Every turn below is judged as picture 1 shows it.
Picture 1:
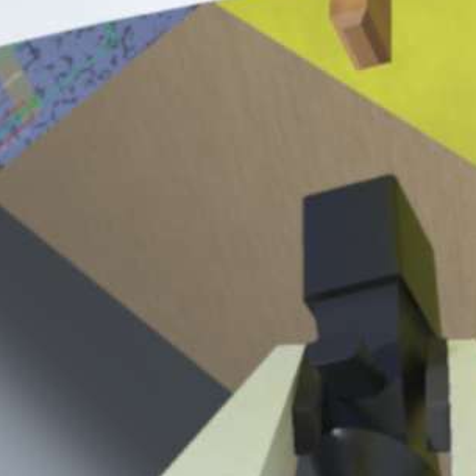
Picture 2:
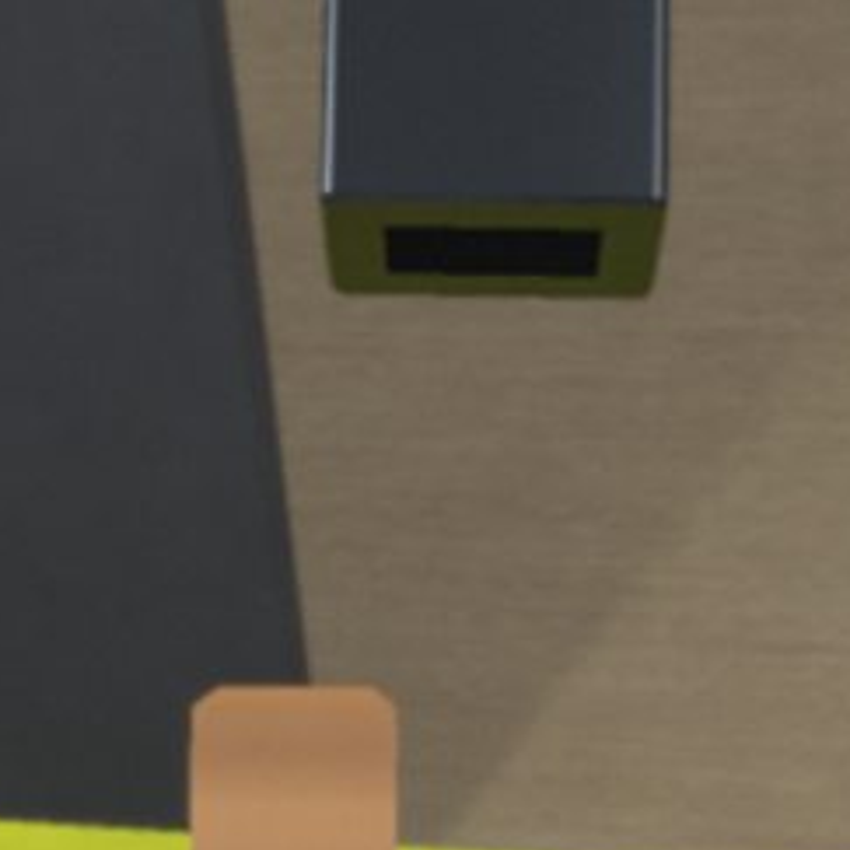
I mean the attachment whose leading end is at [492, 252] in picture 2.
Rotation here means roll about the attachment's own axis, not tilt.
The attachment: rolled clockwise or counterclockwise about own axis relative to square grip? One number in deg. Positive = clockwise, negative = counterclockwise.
-16.0

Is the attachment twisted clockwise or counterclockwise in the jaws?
Counterclockwise
